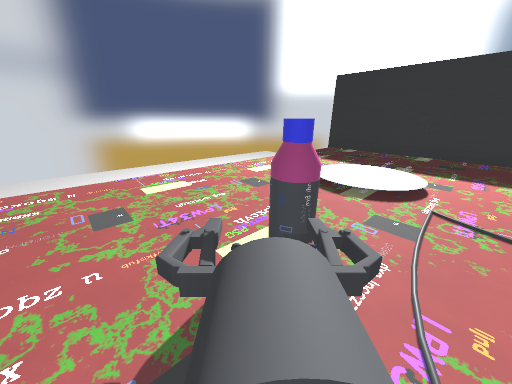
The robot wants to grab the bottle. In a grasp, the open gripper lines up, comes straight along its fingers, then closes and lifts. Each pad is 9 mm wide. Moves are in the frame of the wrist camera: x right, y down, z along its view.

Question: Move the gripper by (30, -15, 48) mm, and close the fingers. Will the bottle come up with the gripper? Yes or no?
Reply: Yes
